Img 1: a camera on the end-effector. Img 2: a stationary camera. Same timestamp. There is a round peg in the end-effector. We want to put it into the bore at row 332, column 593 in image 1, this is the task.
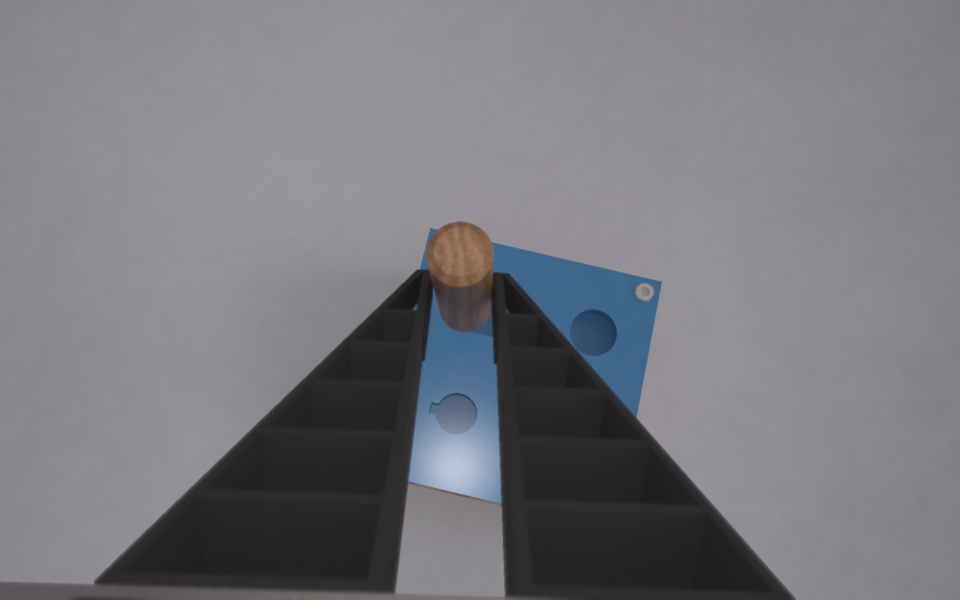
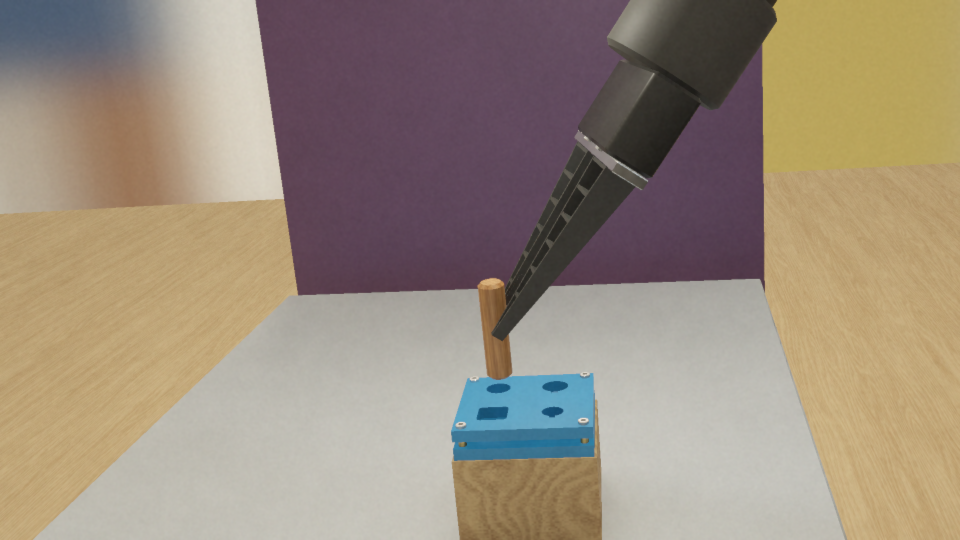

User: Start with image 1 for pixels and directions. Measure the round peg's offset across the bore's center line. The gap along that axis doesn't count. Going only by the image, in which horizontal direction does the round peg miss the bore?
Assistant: Leftward
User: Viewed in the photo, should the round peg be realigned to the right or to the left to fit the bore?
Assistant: Right
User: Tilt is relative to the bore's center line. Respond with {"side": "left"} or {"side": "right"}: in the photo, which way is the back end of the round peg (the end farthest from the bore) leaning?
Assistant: {"side": "left"}
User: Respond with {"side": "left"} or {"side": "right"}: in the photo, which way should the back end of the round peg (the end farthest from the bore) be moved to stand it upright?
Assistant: {"side": "right"}
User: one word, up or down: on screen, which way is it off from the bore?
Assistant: up
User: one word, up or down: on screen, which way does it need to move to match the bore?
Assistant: down
